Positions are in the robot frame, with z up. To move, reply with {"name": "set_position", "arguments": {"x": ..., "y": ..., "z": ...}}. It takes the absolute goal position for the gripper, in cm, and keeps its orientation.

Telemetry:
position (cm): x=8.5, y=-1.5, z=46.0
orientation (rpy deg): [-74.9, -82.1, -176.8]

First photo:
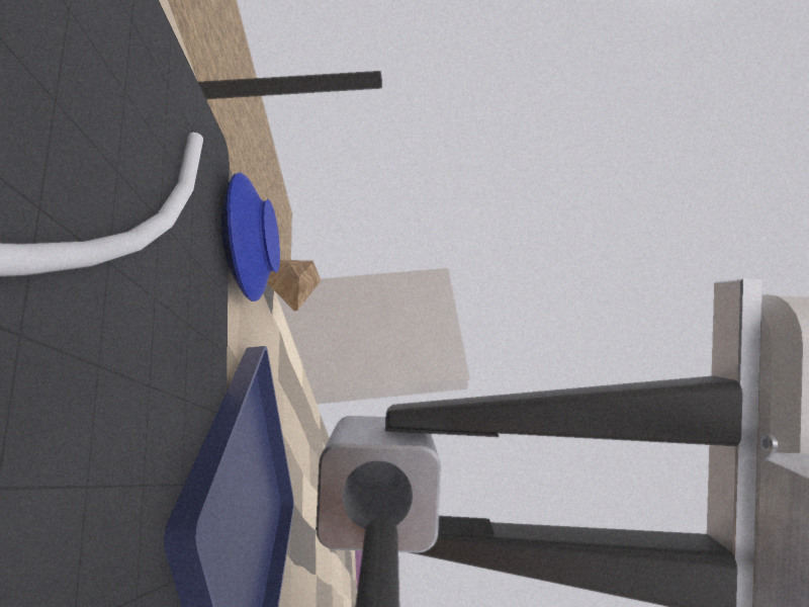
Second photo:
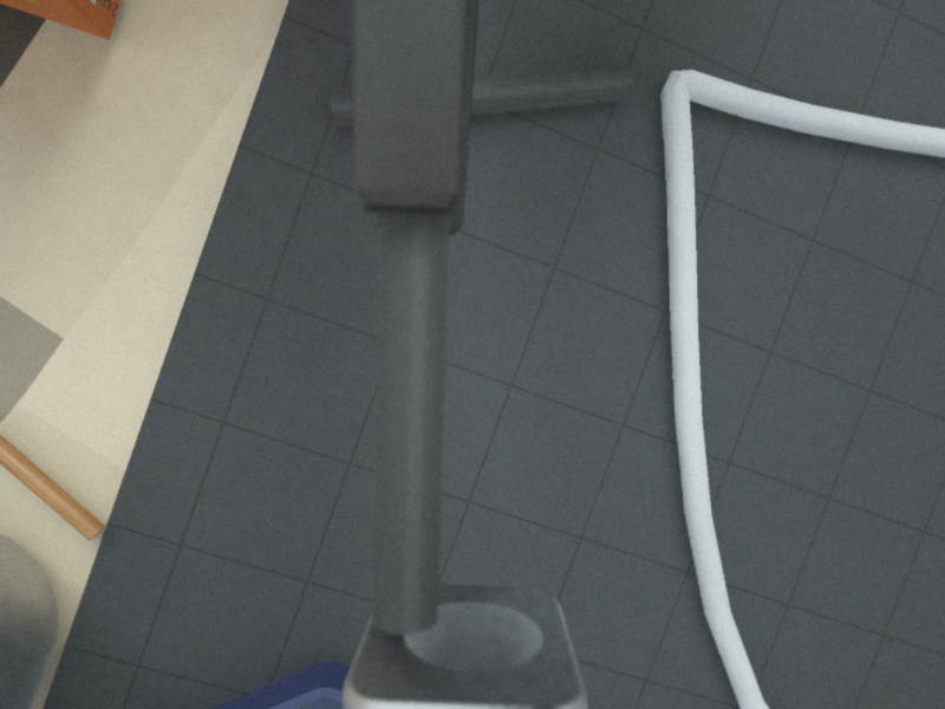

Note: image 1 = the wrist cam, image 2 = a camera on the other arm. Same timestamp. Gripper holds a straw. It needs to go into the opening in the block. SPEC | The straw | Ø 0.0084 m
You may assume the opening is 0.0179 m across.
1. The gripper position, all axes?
x=8.5, y=-1.5, z=46.0
